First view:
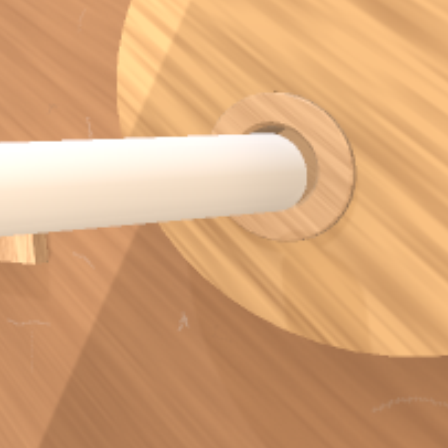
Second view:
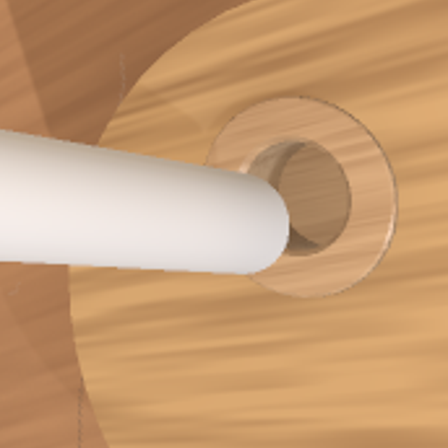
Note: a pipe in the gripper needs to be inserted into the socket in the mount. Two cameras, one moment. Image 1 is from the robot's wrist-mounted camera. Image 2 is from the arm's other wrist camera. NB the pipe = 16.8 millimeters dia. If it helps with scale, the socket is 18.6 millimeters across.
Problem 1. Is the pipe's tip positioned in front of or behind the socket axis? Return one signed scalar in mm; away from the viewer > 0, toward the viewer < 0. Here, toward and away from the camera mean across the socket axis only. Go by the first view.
-5.7
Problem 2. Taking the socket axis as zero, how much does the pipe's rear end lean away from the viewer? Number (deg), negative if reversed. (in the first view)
7
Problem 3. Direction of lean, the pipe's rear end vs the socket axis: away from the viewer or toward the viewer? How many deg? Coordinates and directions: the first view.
away, 7°
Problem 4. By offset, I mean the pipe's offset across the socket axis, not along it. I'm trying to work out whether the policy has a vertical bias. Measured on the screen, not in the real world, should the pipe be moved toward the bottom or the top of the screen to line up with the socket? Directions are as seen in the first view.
Top
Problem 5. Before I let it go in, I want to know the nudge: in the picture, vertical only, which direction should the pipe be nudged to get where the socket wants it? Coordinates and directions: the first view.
Up
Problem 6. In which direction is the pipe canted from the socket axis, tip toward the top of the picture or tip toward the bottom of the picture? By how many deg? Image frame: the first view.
down, 1°
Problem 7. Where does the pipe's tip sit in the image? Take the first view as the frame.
(270, 172)
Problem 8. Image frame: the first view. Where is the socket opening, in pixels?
(272, 166)
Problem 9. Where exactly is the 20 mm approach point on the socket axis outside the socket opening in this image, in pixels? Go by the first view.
(217, 171)
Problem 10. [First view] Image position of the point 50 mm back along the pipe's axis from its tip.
(85, 183)
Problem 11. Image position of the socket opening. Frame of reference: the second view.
(290, 195)
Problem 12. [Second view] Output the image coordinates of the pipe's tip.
(239, 223)
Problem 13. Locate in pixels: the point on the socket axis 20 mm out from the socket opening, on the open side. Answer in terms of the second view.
(227, 197)
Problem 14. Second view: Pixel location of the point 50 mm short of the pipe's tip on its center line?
(69, 203)
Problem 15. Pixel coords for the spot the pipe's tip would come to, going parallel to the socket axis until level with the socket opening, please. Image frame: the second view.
(271, 221)
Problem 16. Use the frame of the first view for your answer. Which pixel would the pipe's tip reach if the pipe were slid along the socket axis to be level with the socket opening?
(298, 169)
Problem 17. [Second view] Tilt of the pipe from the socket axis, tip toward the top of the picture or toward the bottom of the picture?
down
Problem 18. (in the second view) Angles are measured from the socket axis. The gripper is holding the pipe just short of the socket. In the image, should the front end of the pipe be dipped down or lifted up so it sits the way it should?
up
